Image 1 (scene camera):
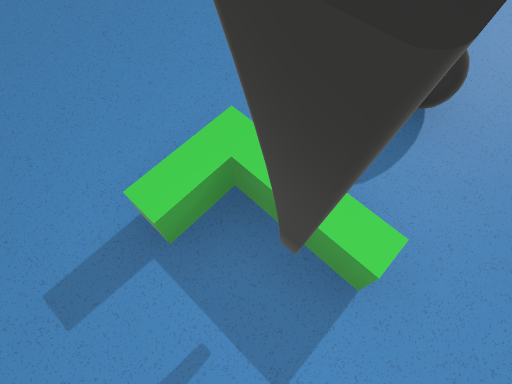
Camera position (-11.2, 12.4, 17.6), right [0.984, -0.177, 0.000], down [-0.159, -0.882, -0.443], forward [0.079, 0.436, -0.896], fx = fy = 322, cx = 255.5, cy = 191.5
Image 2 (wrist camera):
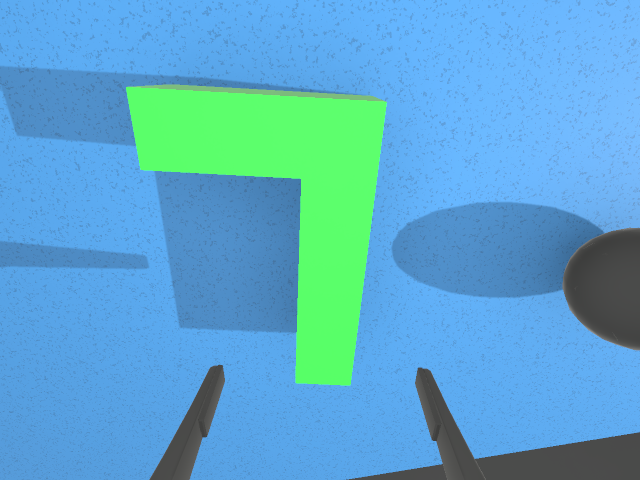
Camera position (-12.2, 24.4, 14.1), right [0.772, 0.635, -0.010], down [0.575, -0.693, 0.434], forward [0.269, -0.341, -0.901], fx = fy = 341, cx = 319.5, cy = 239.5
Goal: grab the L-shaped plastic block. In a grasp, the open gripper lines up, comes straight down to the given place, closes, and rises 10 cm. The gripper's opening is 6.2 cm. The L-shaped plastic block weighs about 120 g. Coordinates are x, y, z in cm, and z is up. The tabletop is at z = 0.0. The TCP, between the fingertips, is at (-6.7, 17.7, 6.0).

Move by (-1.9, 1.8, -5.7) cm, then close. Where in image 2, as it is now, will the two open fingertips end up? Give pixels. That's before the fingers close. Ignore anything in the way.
(243, 226) and (384, 228)

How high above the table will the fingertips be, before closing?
0.3 cm

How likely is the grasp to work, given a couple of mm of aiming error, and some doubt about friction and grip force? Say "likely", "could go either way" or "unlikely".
likely

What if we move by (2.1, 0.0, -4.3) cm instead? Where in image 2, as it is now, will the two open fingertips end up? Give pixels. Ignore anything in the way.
(288, 320) and (425, 322)

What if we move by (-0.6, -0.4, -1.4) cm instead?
(215, 341) and (387, 343)

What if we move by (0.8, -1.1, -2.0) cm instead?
(238, 358) and (396, 360)
